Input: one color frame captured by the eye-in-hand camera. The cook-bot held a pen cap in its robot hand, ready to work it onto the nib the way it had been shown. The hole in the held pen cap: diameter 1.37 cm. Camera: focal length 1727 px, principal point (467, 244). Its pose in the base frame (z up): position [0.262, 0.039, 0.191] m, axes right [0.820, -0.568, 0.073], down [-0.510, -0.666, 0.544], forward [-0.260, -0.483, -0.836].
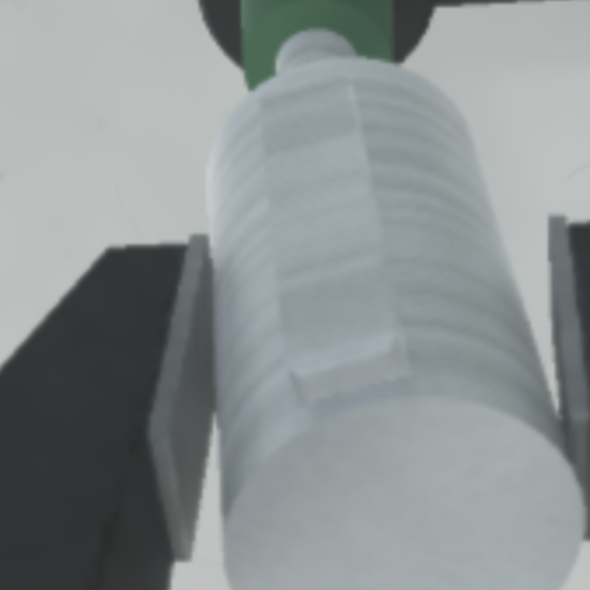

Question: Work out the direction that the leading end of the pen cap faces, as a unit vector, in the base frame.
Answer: [-0.06, 0.04, -1.00]

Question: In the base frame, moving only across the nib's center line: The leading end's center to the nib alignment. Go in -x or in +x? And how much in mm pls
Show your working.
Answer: Move right ≈ -1.7 mm, along [0.80, -0.60, 0.00]
Move away from the camera ≈ 1.9 mm, along [-0.60, -0.80, 0.00]
x: -1.7 × 0.8 + 1.9 × -0.6 = -2.5 mm
So: -x, 2.5 mm

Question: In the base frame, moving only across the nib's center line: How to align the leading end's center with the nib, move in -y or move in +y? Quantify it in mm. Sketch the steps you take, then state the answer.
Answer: Move right ≈ -1.7 mm, along [0.80, -0.60, 0.00]
Move away from the camera ≈ 1.9 mm, along [-0.60, -0.80, 0.00]
y: -1.7 × -0.6 + 1.9 × -0.8 = -0.5 mm
So: -y, 0.5 mm

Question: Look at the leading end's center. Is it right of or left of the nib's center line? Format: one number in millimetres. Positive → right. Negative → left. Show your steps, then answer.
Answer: Leading end at (344, 176), nib at (317, 124)
Gap along the axis ≈ 10.4 mm
Pushed straight on, it lands at (342, 99)
Its miss has a component of 24.7 px right
Scale that way ≈ 14.43 px/mm
Offset = 24.7 / 14.43 = 1.7 mm
So: 1.7

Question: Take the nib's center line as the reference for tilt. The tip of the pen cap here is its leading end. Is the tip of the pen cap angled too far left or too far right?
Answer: Too far left

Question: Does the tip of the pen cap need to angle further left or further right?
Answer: Further right

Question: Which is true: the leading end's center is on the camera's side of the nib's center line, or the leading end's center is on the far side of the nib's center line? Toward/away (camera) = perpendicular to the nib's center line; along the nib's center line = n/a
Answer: Camera's side

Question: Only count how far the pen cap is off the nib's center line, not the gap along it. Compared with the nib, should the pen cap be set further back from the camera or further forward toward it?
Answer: Further back

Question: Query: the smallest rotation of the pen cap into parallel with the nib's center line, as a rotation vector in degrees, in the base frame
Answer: [-2, -3, 0]
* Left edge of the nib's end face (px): (291, 124)
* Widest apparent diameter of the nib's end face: 53 px
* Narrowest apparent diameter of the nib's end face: 46 px
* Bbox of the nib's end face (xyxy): [291, 100, 343, 146]
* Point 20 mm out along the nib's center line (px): (317, 285)
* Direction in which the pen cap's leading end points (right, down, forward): [-0.15, -0.54, 0.83]
